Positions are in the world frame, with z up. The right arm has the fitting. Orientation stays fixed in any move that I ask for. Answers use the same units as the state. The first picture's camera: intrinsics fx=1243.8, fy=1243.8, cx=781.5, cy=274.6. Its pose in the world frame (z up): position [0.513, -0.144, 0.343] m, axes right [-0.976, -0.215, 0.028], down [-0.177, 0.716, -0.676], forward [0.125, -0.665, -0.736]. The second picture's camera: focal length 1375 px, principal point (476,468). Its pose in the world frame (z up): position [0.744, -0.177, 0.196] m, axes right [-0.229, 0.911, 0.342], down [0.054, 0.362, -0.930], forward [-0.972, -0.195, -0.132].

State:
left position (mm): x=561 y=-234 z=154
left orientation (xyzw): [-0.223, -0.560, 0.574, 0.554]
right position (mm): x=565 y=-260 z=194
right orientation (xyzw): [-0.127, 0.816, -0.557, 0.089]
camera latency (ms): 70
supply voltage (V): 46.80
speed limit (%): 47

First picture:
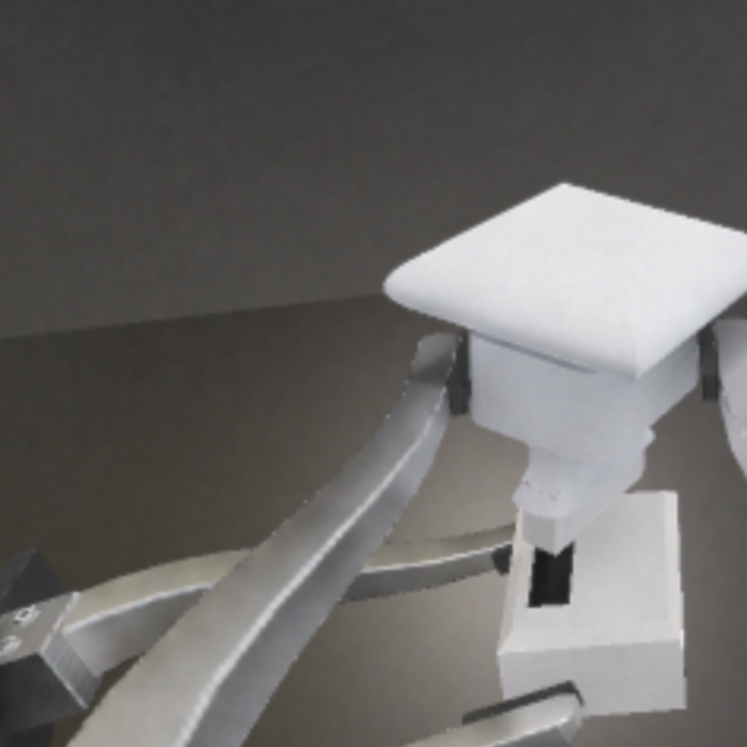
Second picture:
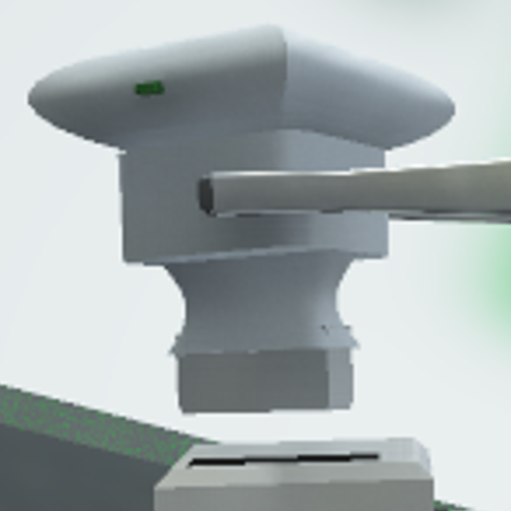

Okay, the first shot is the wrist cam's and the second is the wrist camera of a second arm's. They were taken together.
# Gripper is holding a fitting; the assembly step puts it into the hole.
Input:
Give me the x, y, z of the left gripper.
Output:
x=561 y=-234 z=154
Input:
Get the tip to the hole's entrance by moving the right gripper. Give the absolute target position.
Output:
x=569 y=-254 z=189
